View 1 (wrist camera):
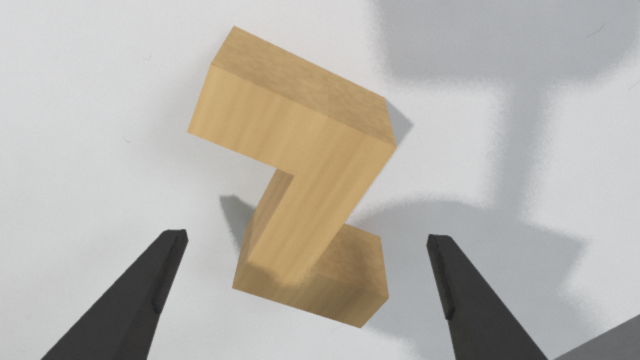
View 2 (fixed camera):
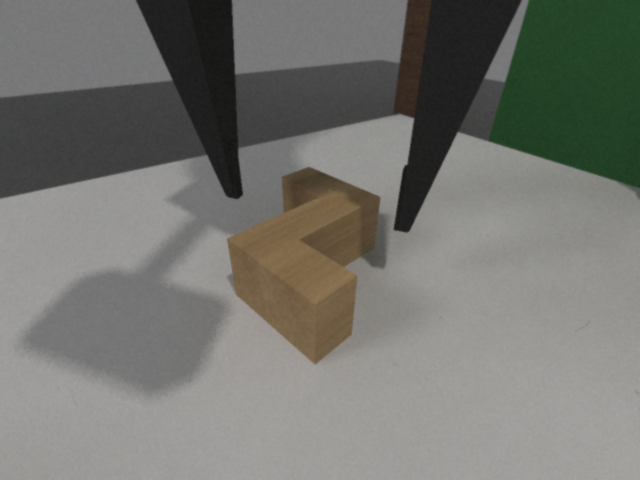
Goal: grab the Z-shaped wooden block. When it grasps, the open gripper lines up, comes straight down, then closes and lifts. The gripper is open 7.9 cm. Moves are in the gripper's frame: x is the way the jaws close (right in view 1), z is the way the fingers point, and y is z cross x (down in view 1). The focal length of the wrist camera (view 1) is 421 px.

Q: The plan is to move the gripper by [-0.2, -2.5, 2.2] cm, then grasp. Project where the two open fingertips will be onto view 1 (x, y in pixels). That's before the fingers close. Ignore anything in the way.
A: [186, 133] and [421, 138]

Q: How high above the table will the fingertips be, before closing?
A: 0.9 cm

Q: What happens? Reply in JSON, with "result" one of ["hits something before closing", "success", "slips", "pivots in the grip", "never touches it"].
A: {"result": "success"}

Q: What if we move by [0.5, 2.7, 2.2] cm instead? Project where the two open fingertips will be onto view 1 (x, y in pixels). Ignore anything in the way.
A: [224, 245] and [417, 249]

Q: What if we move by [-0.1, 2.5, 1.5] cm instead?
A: [207, 253] and [407, 257]

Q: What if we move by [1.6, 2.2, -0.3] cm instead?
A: [239, 286] and [462, 291]

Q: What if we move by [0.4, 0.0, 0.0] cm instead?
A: [199, 235] and [439, 240]
